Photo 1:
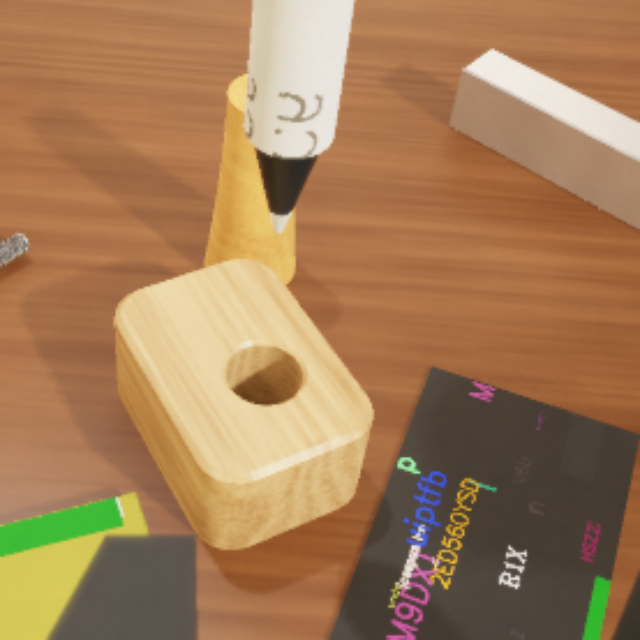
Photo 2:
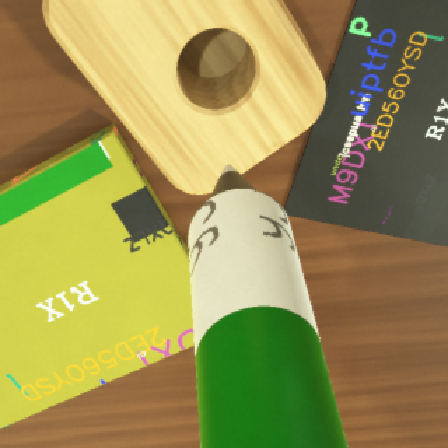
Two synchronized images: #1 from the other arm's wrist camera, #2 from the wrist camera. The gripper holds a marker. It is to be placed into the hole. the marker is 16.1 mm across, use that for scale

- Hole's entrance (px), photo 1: (264, 371)
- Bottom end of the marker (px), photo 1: (278, 230)
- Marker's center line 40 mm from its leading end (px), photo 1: (297, 55)
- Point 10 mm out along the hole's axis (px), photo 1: (267, 342)
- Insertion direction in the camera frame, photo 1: [-0.04, 0.66, 0.75]
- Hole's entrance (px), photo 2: (216, 71)
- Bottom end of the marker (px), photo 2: (228, 168)
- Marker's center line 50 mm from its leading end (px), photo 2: (254, 331)
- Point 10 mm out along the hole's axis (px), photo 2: (218, 87)
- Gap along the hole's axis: 45.3 mm
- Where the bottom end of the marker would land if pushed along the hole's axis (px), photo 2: (214, 80)
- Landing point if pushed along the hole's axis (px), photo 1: (261, 378)

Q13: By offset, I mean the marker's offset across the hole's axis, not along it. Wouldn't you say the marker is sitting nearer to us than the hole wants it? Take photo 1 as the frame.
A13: Yes

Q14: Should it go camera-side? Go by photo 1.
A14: No.
